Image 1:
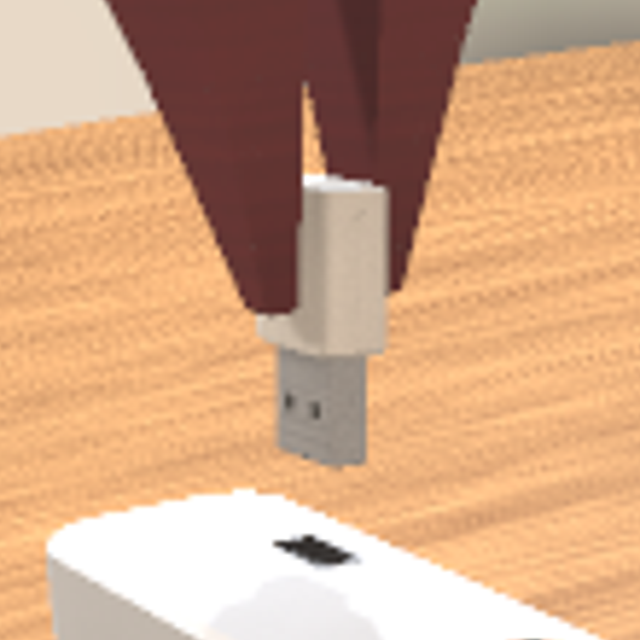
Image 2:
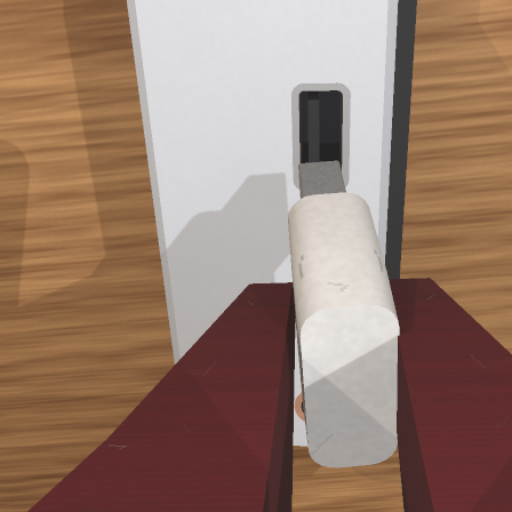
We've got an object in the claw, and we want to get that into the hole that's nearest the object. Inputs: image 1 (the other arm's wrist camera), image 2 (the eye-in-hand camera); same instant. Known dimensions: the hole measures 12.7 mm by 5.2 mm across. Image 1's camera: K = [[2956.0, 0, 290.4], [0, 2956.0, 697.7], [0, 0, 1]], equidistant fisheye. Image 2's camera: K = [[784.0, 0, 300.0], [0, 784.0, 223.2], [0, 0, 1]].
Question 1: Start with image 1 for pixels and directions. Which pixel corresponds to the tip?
[321, 456]
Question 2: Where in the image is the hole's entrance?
[315, 551]
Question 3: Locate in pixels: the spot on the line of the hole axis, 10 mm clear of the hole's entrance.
[308, 463]
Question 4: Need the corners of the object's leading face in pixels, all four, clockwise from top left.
[276, 449], [312, 445], [367, 464], [330, 468]
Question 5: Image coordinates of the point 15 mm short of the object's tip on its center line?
[321, 318]
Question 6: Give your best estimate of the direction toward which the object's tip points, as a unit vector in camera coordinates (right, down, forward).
[0.00, 0.96, 0.28]
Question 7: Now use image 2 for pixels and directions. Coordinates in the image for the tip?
[320, 208]
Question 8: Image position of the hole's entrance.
[320, 139]
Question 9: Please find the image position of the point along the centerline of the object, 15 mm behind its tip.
[334, 286]
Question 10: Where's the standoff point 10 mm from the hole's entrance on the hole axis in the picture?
[320, 178]
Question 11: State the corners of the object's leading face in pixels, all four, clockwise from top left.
[298, 162], [339, 159], [342, 251], [303, 254]
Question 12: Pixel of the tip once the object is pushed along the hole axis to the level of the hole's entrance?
[320, 162]
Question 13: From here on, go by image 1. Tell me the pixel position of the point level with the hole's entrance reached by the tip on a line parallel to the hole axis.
[329, 558]
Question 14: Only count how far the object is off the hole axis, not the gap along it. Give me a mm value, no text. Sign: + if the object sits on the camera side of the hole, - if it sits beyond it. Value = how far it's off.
2.9
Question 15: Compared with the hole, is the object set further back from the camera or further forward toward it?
Further forward
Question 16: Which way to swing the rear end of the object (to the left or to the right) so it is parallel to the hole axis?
Left
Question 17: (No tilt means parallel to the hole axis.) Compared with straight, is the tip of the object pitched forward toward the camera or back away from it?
The tip is pitched forward toward the camera.
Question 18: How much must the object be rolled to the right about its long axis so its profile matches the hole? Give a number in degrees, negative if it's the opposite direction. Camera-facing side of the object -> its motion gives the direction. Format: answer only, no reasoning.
-2
